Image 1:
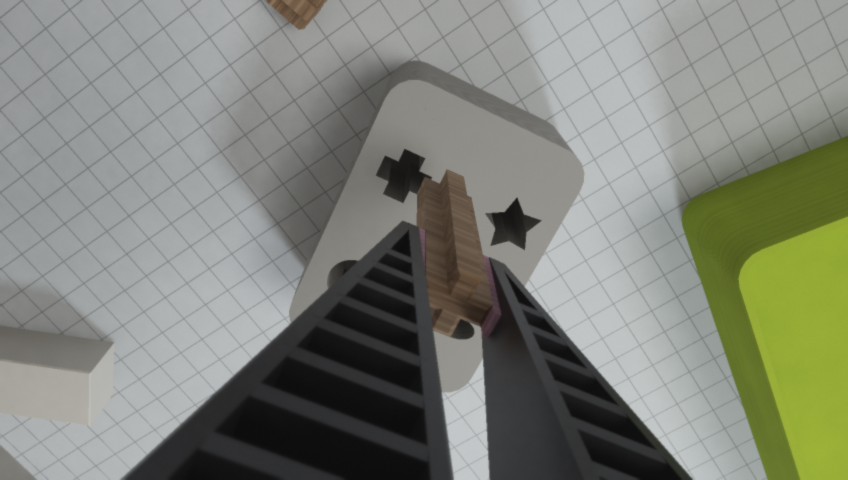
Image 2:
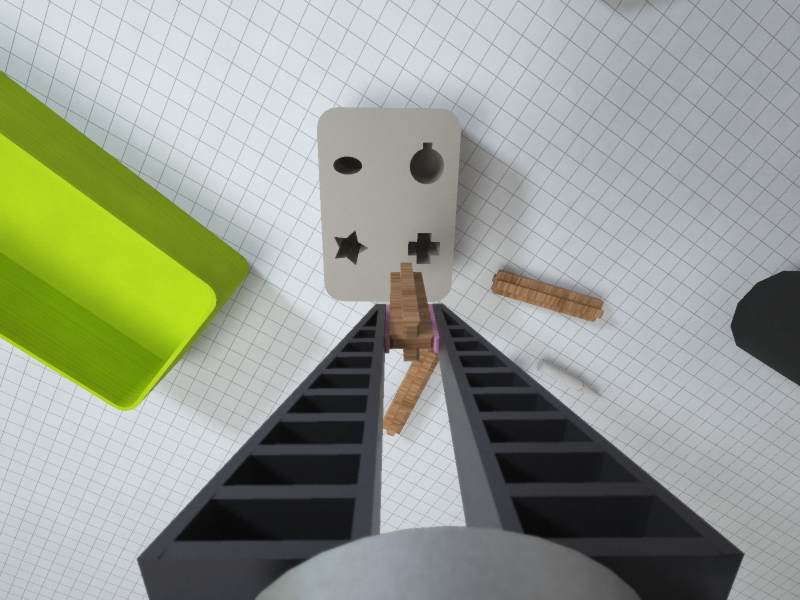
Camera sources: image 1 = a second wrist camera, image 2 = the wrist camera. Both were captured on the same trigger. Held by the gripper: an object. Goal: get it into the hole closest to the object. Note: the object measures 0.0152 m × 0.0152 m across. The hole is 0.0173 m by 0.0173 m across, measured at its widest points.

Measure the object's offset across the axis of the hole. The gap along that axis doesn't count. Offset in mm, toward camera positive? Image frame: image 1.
2.3 mm
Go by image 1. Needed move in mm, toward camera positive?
-2.3 mm
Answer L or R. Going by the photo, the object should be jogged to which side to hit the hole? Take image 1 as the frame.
L
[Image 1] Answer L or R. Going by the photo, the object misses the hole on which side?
R
